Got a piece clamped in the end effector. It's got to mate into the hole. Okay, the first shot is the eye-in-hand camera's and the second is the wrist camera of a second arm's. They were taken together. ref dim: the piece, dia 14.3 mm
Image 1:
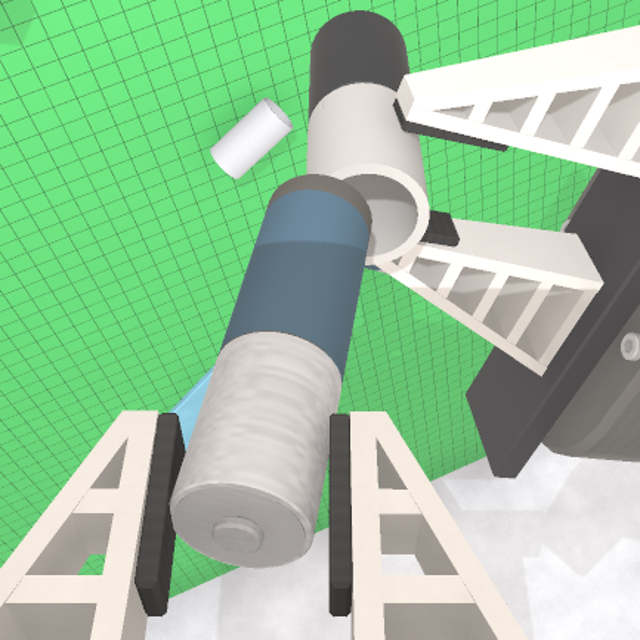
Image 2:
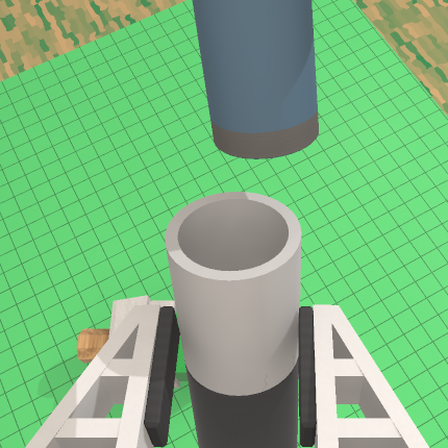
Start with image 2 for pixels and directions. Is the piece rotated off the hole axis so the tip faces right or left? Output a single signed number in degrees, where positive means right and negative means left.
+4
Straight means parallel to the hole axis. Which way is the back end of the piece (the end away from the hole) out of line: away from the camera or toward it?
Away from the camera
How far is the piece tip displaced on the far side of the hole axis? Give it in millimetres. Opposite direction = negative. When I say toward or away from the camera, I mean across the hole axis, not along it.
+8.4
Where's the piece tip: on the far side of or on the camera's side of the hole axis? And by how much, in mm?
8.4 mm to the far side
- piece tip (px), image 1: (320, 216)
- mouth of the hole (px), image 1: (367, 216)
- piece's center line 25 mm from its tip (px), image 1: (286, 346)
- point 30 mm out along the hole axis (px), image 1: (374, 357)
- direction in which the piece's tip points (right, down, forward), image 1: [0.15, -0.66, 0.74]
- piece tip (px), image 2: (266, 137)
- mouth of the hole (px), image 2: (233, 232)
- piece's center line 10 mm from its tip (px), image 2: (259, 65)
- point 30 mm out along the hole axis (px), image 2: (218, 16)
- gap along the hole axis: 9.7 mm
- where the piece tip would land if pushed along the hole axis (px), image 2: (267, 193)
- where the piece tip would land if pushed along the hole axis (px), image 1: (320, 176)
